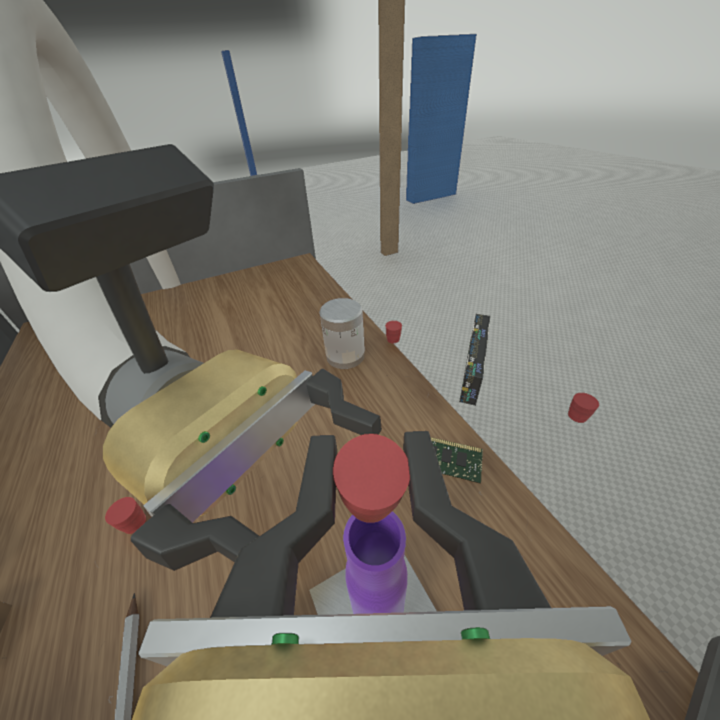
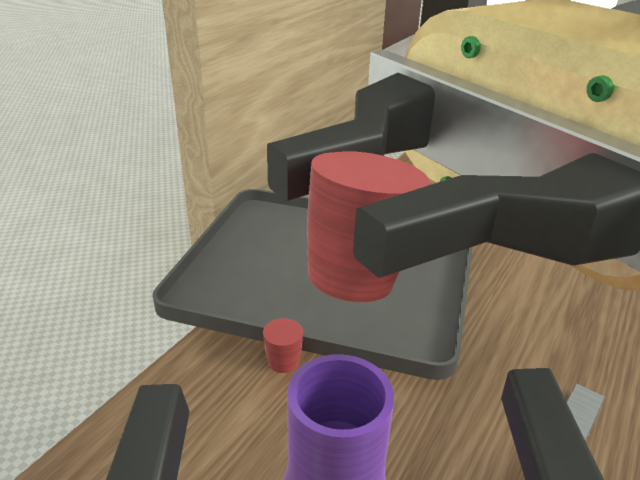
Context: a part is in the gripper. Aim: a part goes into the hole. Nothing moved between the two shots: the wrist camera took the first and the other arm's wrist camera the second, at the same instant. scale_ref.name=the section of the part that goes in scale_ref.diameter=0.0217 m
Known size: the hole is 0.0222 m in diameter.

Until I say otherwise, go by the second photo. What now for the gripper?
Tilt the part's back end 5.8° left and 7.8° towards the camera, pivoting on its bottom. Shift the part 0.8 mm away from the camera. Then push it straight in.
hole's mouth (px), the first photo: (374, 536)
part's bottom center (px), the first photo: (369, 495)
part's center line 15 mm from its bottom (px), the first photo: (370, 480)
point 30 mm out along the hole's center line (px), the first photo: (372, 503)
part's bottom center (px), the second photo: (350, 279)
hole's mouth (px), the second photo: (340, 392)
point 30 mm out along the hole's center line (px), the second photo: (346, 298)
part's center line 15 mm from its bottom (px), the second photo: (362, 214)
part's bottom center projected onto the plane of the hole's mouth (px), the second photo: (342, 395)
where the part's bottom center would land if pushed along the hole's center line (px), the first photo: (372, 535)
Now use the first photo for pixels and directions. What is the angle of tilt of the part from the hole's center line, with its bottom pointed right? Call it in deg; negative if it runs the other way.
-2.4
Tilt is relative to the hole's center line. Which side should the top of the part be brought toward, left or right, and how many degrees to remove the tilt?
Left, 2.4°
